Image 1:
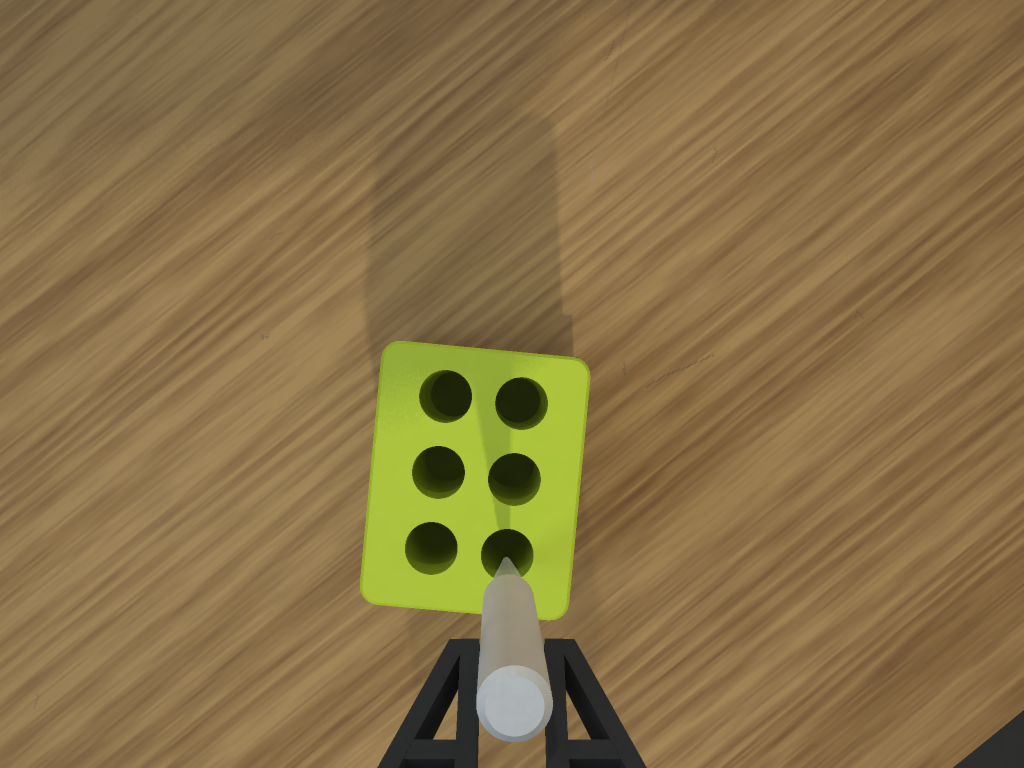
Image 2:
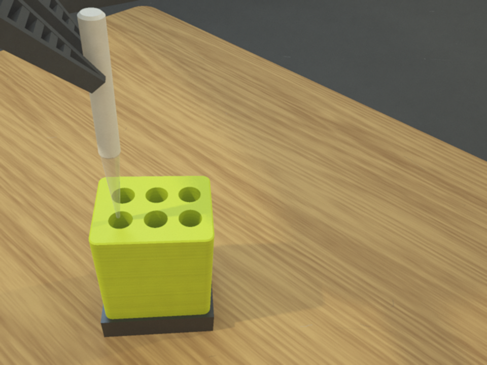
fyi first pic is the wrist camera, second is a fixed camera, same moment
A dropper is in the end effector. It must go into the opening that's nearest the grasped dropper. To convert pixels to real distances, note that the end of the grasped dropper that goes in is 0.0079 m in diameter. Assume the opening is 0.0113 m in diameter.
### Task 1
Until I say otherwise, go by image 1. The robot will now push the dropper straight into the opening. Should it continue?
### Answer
Yes. It's lined up and straight, so push it straight in.
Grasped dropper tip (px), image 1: (506, 560)
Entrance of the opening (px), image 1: (507, 555)
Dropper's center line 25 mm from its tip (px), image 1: (507, 583)
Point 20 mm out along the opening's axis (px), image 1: (508, 573)
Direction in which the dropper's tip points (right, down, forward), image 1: [-0.02, 0.01, 1.00]
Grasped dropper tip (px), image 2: (118, 217)
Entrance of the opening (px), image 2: (120, 219)
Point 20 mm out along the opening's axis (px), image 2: (116, 189)
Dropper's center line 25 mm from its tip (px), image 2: (113, 177)
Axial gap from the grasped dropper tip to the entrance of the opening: 1.9 mm
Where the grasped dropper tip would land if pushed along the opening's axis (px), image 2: (118, 219)
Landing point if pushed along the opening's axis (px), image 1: (506, 559)

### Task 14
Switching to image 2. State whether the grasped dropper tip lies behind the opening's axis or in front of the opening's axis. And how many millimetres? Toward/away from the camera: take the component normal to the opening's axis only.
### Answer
0.3 mm behind
